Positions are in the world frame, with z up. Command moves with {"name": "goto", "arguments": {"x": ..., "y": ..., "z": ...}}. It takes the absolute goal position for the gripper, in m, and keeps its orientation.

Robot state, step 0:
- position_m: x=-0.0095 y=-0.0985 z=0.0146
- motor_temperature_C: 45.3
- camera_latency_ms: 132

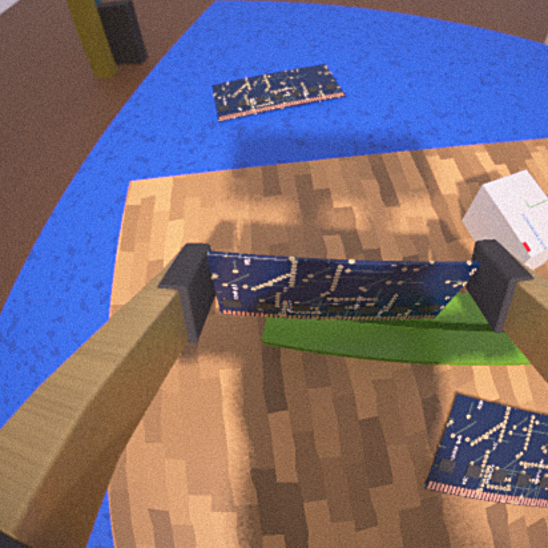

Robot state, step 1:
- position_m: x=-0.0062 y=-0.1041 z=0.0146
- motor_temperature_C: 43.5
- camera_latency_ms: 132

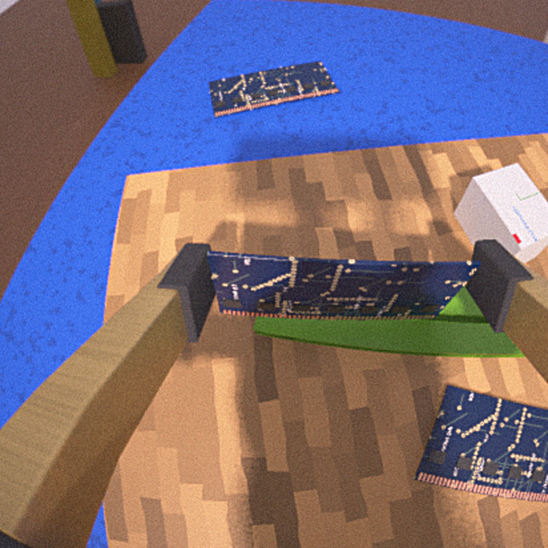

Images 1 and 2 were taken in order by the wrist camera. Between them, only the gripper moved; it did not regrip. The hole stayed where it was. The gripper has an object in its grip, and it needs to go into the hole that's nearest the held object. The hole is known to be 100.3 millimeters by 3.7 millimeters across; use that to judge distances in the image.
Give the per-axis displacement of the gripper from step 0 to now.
x=0.0033 y=-0.0056 z=0.0000
